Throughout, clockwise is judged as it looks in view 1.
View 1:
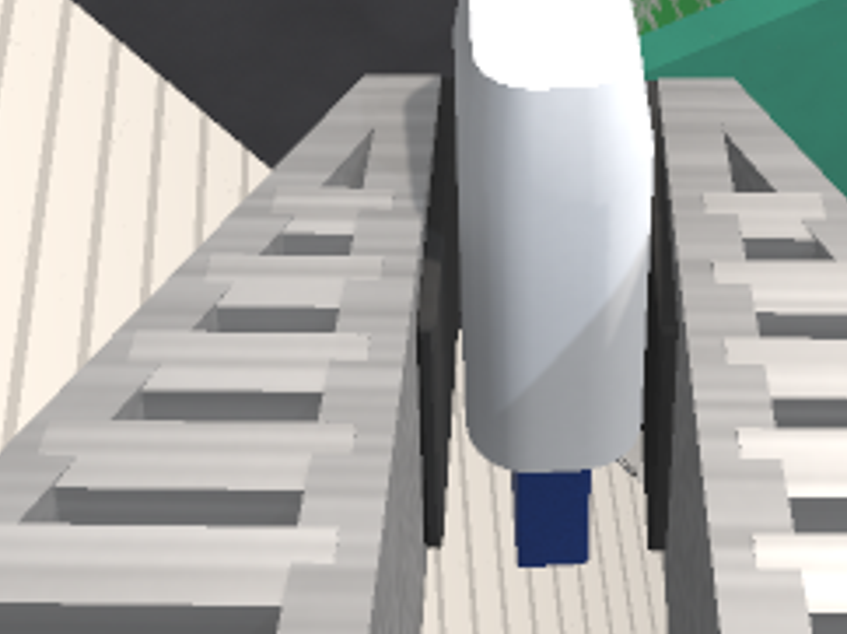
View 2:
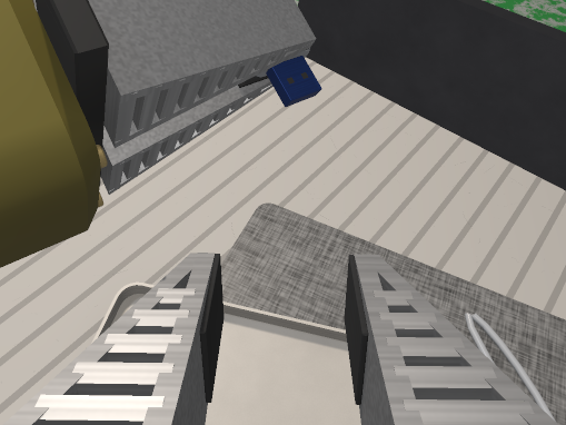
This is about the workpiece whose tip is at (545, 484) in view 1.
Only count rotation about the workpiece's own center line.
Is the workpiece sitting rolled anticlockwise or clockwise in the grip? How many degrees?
5 deg anticlockwise
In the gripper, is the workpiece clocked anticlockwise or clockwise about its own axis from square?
Anticlockwise
